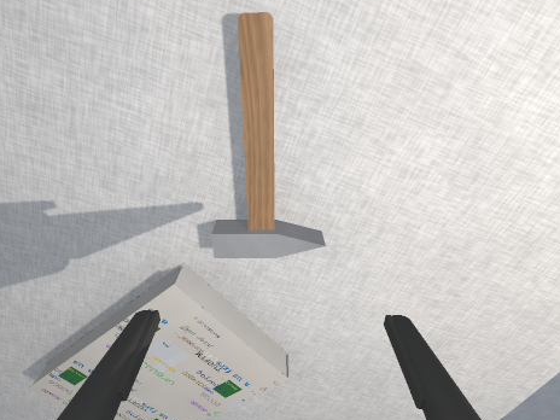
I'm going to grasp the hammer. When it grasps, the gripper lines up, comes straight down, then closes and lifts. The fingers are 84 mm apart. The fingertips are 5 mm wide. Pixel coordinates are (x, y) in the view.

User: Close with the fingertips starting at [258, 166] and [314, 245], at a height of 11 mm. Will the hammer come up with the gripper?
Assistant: No
